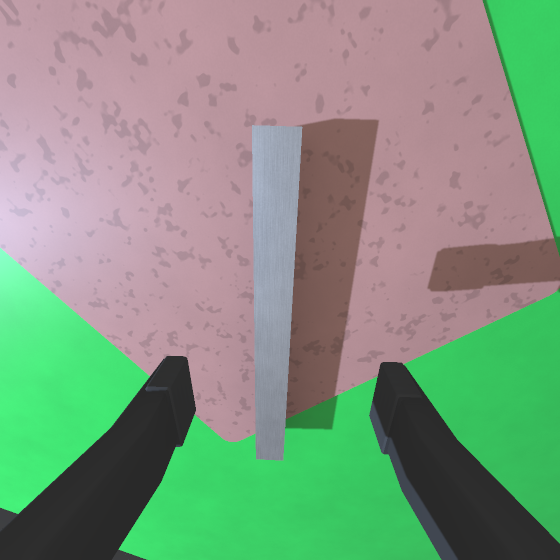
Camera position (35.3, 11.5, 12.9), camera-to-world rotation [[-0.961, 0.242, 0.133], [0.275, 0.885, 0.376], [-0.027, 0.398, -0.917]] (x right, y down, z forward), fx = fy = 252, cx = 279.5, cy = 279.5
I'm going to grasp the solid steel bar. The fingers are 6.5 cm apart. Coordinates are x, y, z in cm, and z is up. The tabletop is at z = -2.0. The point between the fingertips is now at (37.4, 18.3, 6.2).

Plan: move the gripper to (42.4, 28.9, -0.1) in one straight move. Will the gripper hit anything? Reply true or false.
false
